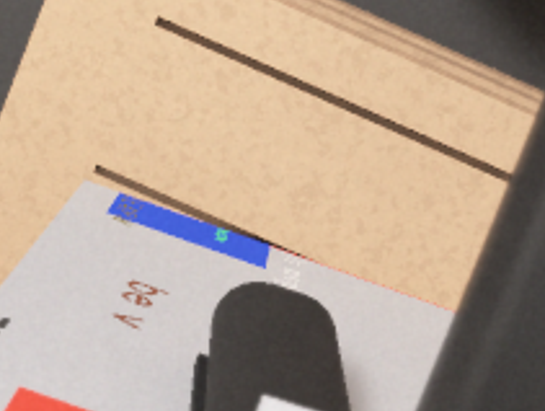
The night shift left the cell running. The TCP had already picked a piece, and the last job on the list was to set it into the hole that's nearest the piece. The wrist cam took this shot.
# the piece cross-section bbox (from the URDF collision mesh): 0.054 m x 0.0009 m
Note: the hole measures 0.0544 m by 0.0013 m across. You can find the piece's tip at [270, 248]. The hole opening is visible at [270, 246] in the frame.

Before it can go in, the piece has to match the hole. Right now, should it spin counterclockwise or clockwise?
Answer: clockwise
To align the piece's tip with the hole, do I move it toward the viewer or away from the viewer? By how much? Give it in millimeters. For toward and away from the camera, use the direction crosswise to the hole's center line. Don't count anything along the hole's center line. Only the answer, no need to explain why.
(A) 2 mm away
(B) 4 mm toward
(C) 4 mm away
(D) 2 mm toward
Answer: A
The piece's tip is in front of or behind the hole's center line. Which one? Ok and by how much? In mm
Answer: In front, 2 mm
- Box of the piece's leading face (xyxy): [92, 182, 446, 313]
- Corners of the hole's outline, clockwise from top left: [103, 167], [440, 316], [436, 324], [99, 175]
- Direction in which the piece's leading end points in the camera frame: [0.06, -0.27, 0.96]
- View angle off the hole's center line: 16°
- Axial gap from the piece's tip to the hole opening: 7 mm
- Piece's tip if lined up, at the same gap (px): [266, 258]
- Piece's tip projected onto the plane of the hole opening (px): [273, 236]
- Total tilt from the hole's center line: 2°
